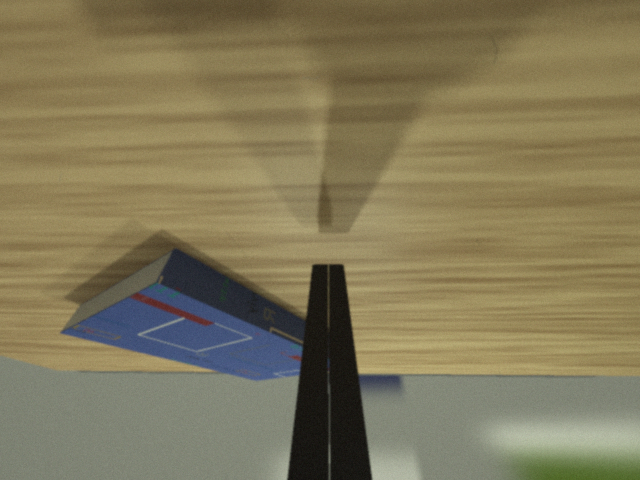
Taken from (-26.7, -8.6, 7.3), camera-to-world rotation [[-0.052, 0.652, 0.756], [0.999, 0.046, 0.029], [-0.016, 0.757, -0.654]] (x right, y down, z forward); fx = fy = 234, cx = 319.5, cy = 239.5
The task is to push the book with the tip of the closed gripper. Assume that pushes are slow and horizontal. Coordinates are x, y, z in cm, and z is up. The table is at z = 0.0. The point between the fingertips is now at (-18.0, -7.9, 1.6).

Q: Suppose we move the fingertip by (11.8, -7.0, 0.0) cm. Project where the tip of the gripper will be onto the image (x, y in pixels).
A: (230, 346)

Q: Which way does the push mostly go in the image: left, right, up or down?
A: left

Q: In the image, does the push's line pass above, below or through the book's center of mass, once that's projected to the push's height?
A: Through it

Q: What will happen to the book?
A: It slides along with almost no turn.

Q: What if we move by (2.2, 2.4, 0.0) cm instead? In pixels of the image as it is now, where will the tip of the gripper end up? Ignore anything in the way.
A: (371, 295)

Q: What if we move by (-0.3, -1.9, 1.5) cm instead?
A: (281, 295)

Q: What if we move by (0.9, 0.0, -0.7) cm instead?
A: (326, 268)
